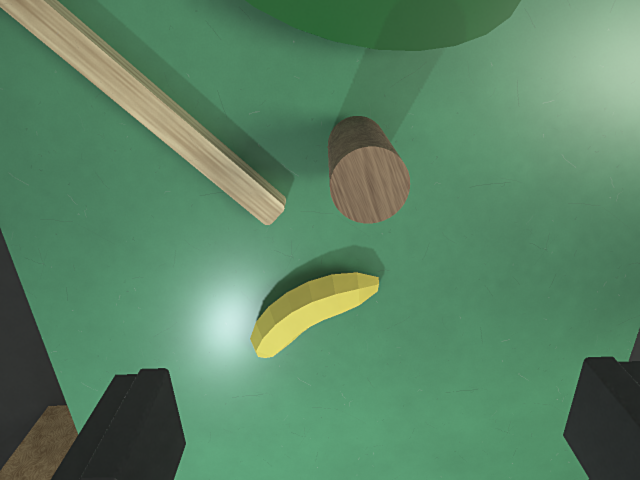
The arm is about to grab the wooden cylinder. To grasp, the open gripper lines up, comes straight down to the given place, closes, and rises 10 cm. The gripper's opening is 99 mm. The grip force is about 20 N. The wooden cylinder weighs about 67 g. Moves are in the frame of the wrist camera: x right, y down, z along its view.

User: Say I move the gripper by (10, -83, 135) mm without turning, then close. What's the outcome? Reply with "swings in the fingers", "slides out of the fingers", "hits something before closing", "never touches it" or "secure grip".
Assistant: secure grip

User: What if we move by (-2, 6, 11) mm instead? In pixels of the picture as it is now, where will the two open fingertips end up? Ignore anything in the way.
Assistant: (184, 414) and (543, 405)

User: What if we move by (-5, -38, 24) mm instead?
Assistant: (187, 255) and (508, 245)

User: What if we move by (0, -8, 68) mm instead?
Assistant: (232, 325) and (474, 318)

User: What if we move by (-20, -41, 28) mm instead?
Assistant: (146, 246) and (457, 236)

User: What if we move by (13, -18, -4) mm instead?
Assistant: (224, 342) and (633, 330)

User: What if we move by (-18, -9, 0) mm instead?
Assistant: (108, 372) and (500, 361)
